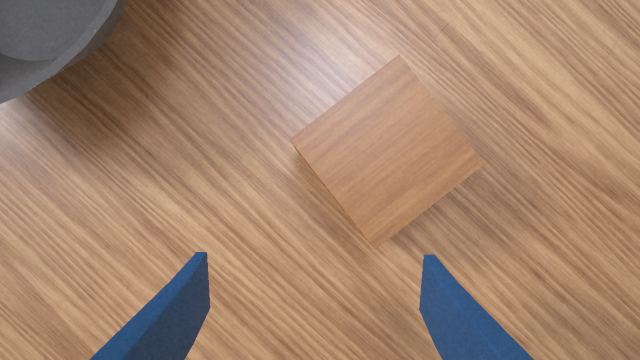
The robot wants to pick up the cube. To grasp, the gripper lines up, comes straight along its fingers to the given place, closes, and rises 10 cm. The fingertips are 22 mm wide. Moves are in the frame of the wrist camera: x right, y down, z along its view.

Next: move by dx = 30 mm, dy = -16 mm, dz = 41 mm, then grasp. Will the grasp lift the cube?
No

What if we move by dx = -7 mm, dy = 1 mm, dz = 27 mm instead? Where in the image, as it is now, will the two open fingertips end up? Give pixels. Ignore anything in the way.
(210, 268) and (389, 270)

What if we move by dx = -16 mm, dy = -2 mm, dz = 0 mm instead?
(164, 274) and (377, 276)

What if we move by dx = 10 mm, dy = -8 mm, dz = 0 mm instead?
(236, 258) and (448, 260)

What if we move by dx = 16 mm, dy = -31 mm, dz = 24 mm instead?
(263, 191) and (446, 193)

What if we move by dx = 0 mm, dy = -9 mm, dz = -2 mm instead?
(207, 256) and (422, 259)

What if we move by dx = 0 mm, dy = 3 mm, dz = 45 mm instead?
(234, 264) and (397, 265)

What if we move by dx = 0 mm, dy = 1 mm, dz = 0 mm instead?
(208, 284) and (421, 286)
